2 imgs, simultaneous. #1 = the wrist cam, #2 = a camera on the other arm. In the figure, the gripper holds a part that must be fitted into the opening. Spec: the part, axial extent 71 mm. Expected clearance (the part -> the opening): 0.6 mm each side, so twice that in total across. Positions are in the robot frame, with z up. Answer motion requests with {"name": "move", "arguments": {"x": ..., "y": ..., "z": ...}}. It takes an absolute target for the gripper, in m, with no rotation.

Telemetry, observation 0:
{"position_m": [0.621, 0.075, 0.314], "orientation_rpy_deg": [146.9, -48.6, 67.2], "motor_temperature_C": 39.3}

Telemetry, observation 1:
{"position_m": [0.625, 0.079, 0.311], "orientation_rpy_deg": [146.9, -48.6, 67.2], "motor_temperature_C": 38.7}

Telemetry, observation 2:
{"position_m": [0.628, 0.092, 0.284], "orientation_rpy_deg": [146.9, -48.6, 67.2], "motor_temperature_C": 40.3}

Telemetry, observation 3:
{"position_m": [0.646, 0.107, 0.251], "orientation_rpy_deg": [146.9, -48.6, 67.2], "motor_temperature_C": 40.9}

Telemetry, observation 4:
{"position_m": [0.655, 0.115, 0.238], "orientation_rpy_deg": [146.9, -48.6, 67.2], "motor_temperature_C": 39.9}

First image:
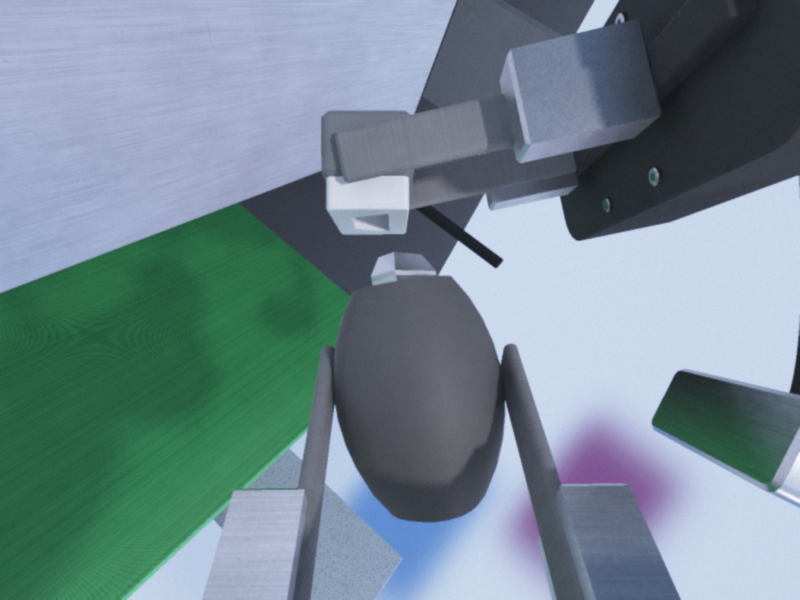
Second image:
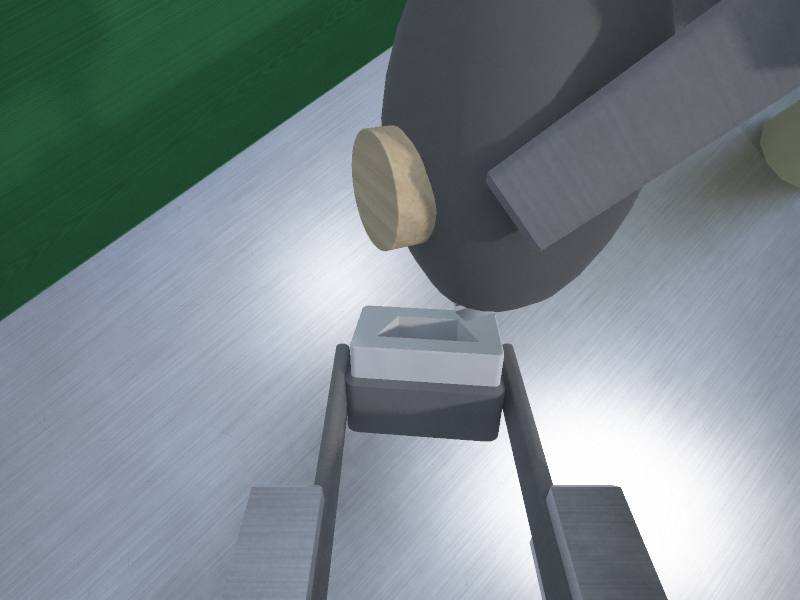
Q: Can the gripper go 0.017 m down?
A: {"name": "move", "arguments": {"x": 0.655, "y": 0.115, "z": 0.221}}
